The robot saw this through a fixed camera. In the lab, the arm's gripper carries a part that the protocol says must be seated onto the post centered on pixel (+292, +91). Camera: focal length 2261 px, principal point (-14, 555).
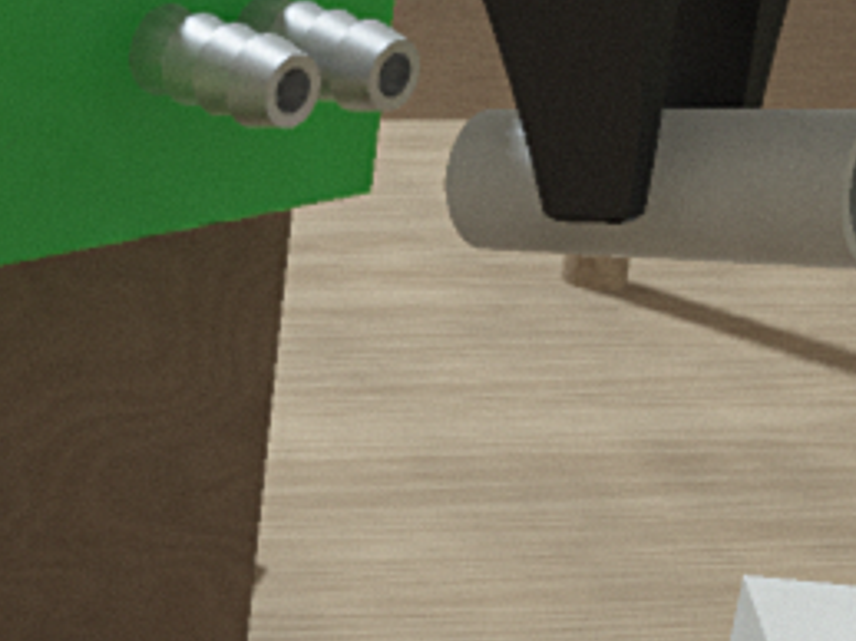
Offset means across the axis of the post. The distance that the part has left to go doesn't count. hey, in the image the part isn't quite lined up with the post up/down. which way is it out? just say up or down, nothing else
down
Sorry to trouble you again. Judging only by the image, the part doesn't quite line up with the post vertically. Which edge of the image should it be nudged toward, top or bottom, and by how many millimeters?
Top, 2.8 mm
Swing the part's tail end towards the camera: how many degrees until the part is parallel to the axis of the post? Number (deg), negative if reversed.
0.9
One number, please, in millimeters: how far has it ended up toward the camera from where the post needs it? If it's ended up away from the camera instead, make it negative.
+7.9 mm
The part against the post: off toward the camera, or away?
toward the camera
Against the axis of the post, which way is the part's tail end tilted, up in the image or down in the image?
up
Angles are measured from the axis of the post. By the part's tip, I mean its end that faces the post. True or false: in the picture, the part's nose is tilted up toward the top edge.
False
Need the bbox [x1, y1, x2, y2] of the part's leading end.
[443, 109, 527, 249]
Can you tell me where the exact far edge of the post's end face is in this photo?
(317, 99)
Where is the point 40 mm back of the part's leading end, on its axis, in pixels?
(808, 188)
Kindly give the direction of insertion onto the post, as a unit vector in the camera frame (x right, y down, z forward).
[-0.59, -0.37, 0.71]
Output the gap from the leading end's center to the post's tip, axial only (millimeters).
41.1 mm
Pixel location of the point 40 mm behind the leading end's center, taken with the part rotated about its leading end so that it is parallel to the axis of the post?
(779, 278)
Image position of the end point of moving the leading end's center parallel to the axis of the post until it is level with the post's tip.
(245, 99)
